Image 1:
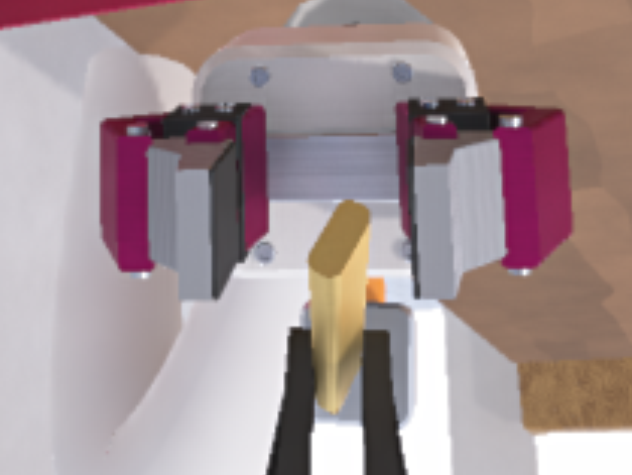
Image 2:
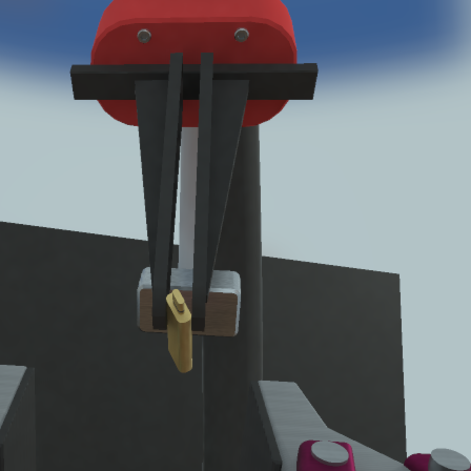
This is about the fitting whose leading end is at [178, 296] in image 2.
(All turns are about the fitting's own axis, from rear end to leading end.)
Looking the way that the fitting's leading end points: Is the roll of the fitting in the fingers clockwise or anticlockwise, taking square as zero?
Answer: clockwise
